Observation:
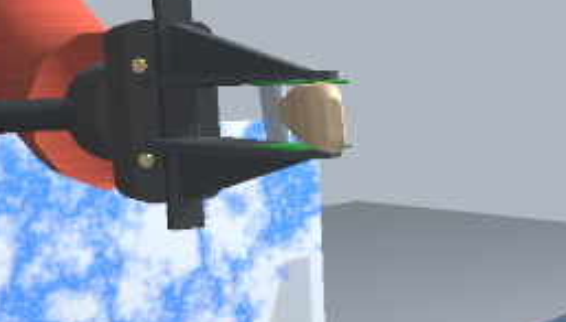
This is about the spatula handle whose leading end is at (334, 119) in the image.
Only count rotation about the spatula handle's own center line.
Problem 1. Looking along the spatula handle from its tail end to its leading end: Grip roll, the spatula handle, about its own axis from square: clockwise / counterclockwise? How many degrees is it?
clockwise, 6 degrees
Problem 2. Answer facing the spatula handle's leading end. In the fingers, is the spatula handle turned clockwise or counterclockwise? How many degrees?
counterclockwise, 6 degrees
